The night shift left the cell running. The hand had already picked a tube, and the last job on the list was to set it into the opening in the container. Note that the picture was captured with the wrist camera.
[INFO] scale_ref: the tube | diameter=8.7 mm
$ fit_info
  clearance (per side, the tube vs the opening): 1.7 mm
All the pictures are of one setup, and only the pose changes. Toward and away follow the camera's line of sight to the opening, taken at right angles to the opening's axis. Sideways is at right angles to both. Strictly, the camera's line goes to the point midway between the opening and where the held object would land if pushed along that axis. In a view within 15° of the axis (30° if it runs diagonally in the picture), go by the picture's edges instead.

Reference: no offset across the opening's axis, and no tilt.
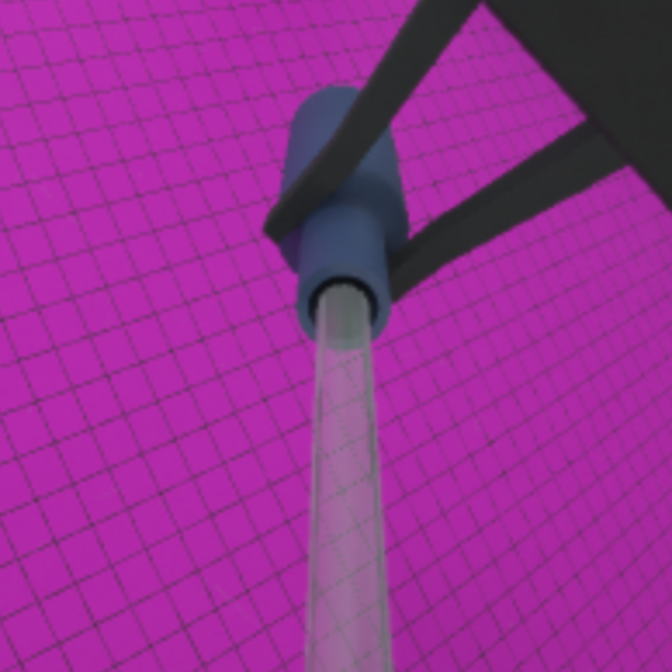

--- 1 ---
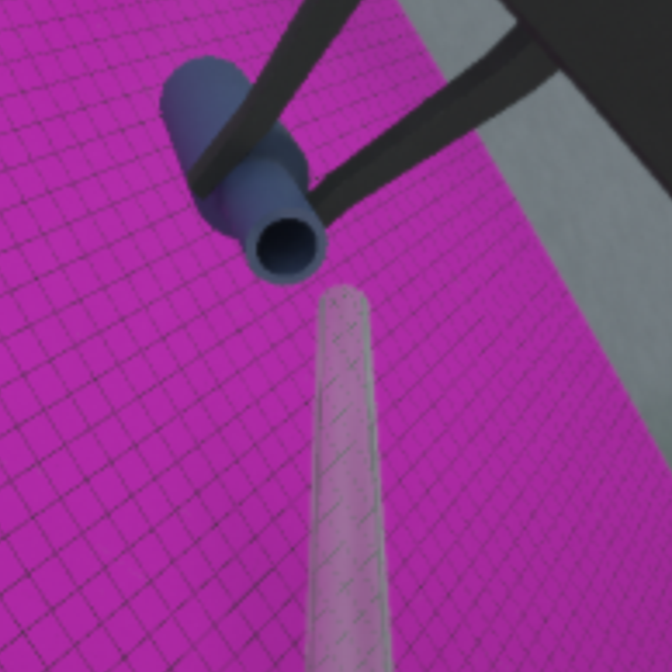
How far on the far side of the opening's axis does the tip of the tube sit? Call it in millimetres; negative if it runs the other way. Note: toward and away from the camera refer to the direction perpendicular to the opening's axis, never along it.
2
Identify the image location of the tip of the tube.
[343, 308]
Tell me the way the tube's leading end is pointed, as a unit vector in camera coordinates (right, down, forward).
[-0.02, -0.31, 0.95]

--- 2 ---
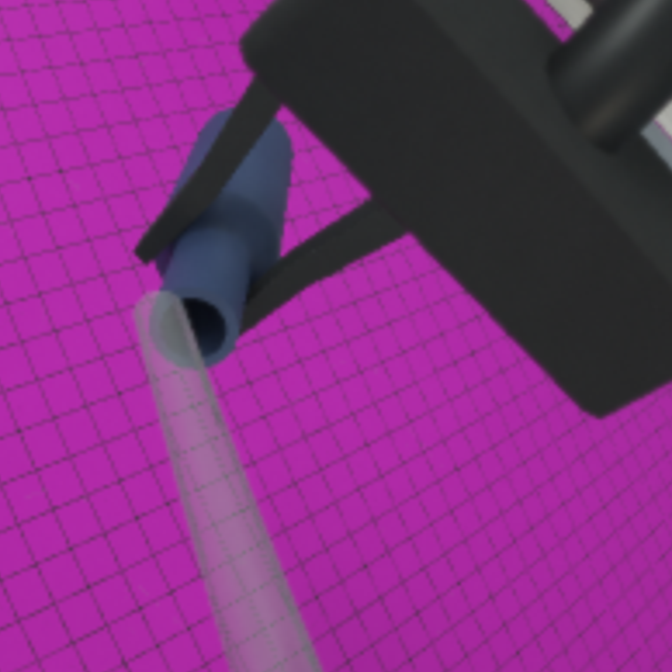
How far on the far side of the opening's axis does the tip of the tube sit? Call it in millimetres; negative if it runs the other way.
-6
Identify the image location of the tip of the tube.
[159, 314]
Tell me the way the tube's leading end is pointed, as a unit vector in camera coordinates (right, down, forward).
[-0.28, -0.30, 0.91]

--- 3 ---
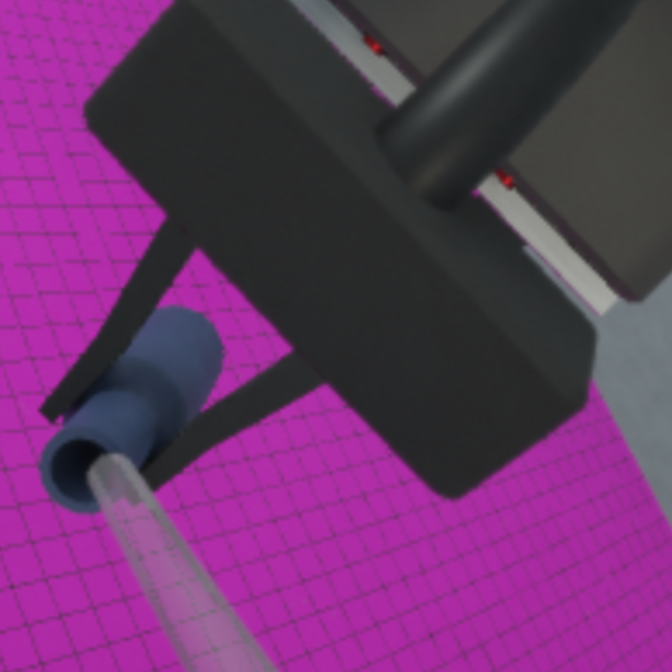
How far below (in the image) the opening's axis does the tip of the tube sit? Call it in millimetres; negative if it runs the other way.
0
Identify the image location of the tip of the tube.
[112, 477]
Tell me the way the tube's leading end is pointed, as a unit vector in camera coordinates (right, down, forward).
[-0.36, -0.03, 0.93]
